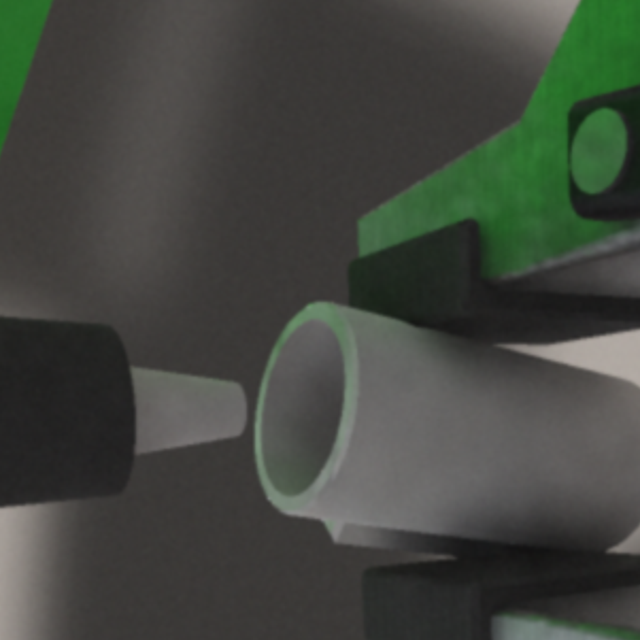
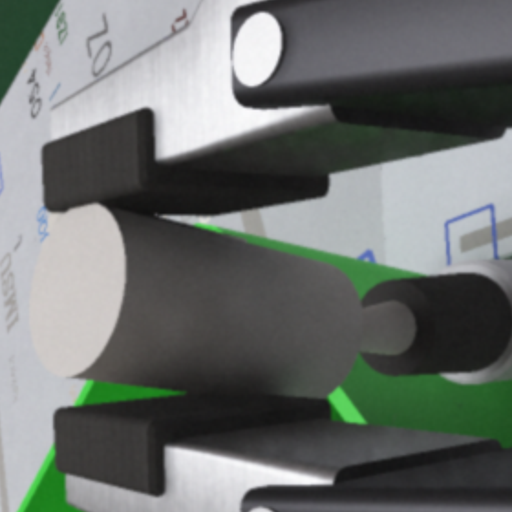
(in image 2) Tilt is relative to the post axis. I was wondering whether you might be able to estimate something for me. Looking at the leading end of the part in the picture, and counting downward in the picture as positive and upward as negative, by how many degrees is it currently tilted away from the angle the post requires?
+10.5°
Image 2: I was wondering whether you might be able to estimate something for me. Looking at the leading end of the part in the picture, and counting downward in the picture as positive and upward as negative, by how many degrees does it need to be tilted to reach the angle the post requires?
-10.5°
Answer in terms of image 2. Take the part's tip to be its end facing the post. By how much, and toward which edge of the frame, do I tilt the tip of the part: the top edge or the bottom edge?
10.5° toward the top edge
